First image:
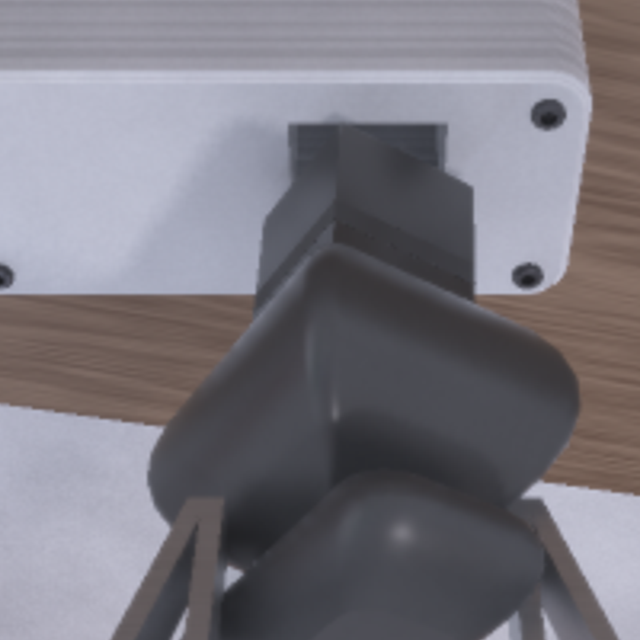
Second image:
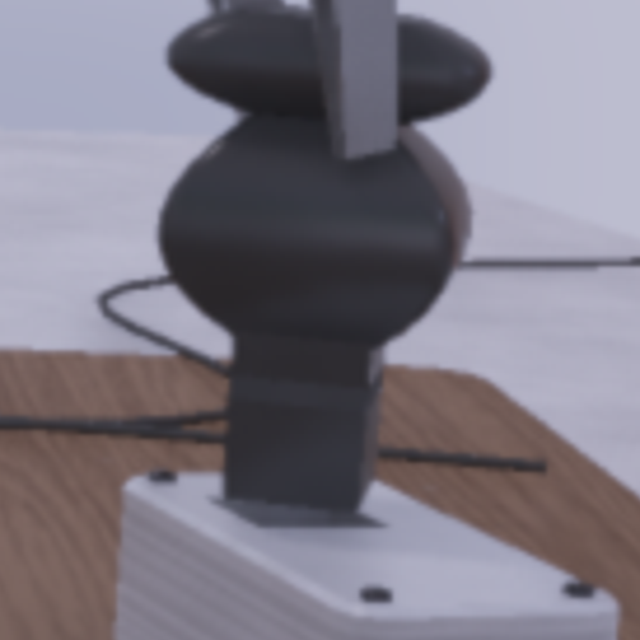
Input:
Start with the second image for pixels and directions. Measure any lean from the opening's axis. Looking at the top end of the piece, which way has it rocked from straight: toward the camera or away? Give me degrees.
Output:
Toward the camera, 2.2°
